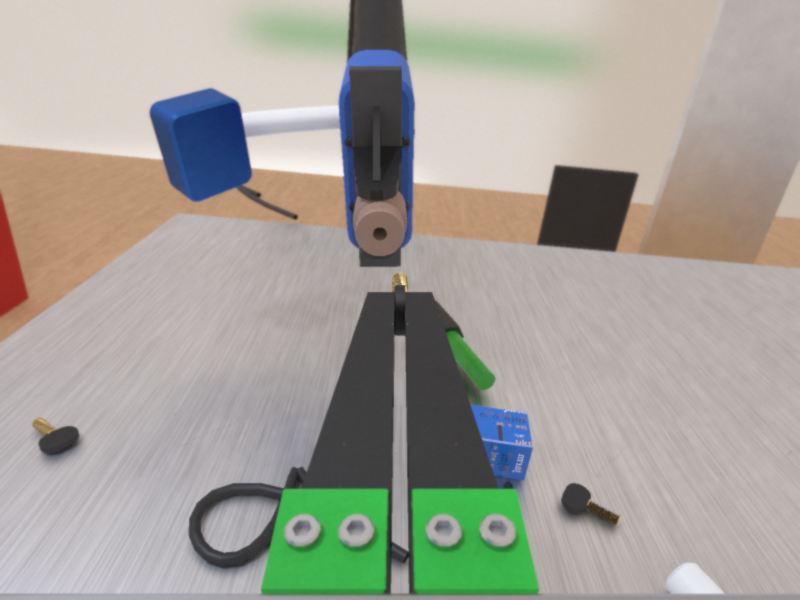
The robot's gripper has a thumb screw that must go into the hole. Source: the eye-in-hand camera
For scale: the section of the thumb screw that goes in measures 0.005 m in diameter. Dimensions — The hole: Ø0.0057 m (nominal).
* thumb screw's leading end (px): (400, 278)
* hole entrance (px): (379, 234)
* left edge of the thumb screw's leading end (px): (392, 278)
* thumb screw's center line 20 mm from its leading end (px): (400, 313)
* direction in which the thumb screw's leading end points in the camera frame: [0.00, -0.53, 0.85]
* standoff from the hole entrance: 44.1 mm
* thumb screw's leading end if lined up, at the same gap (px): (378, 287)

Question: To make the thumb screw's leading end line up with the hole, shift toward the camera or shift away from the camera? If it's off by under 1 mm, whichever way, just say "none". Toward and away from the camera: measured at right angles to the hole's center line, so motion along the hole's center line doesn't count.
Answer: away

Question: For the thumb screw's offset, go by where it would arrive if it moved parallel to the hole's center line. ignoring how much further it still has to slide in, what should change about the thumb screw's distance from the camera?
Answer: make it farther
